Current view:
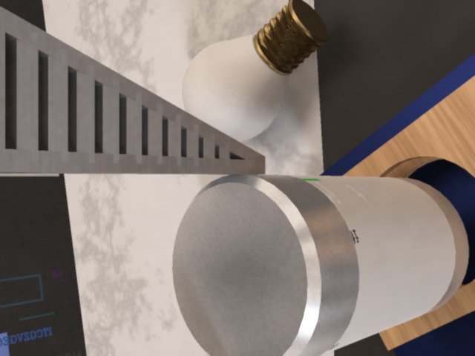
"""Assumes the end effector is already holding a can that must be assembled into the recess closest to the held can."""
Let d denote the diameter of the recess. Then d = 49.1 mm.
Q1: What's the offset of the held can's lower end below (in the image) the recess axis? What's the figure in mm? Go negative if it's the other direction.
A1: 5.7

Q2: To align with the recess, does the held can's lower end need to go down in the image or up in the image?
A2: Up

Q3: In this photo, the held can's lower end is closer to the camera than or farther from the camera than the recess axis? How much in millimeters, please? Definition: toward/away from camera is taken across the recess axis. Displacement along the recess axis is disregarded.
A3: Farther, 4.5 mm

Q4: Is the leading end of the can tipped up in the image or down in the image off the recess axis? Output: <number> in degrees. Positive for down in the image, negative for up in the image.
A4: 1

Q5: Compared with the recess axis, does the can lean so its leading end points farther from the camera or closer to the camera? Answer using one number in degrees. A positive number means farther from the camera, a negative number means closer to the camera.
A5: 0
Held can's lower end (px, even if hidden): (401, 245)
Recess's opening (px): (423, 225)
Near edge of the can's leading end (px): (462, 235)
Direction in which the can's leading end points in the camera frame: [0.69, 0.01, 0.73]
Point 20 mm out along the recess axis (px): (396, 228)
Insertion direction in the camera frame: [0.69, 0.00, 0.73]
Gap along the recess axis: 10.5 mm
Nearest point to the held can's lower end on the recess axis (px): (410, 227)
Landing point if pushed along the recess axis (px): (415, 242)
